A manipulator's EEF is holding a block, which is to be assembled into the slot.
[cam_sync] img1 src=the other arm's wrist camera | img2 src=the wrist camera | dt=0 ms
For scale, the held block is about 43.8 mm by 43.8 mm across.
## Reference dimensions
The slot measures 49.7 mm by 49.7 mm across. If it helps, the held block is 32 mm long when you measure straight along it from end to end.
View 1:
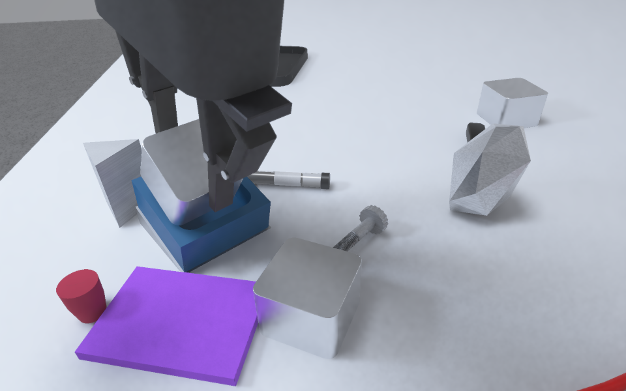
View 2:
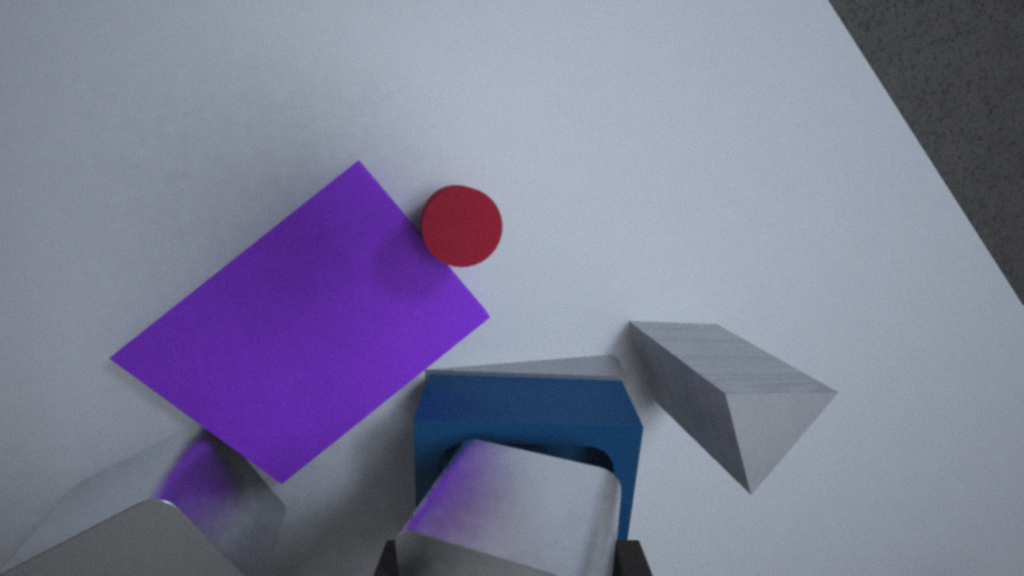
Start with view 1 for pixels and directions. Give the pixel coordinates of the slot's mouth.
[201, 191]
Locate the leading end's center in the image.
[188, 184]
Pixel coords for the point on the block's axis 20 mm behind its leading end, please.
[193, 167]
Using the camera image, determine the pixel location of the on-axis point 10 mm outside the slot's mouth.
[200, 180]
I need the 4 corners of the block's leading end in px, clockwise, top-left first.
[136, 169], [200, 144], [237, 197], [174, 228]
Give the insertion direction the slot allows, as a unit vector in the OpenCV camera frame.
[-0.14, 0.68, 0.72]
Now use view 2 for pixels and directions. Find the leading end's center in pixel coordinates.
[535, 519]
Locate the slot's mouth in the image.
[523, 516]
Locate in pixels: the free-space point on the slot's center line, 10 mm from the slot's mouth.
[524, 544]
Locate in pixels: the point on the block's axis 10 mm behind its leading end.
[523, 548]
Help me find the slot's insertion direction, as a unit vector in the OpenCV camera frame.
[0.00, -0.30, 0.95]
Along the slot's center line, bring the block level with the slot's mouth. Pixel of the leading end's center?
[533, 497]
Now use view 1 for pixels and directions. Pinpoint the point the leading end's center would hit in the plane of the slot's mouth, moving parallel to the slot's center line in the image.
[189, 192]
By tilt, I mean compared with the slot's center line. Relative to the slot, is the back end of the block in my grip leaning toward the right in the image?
Yes
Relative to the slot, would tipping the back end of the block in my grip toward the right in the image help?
No
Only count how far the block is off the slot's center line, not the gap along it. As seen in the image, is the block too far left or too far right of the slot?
Too far left
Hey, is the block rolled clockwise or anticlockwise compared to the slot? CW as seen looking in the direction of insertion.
anticlockwise
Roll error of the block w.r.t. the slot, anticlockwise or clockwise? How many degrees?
anticlockwise, 2°
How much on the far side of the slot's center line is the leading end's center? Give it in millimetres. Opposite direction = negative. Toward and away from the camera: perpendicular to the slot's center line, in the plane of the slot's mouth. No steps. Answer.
-0.5
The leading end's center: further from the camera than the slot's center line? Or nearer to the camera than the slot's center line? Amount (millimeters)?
nearer, 0.5 mm
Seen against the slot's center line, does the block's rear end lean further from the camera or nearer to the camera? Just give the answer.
nearer
